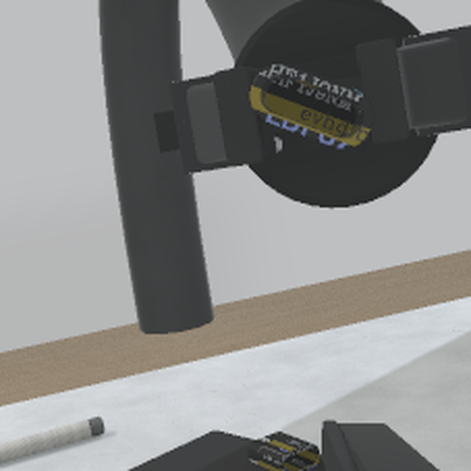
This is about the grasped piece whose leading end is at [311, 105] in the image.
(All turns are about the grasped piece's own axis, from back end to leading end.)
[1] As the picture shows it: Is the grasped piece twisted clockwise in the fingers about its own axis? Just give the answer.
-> Yes

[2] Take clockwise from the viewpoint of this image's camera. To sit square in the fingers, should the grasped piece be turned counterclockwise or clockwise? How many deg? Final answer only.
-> Counterclockwise, 31 degrees

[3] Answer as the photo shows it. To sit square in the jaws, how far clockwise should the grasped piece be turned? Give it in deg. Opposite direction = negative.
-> -31
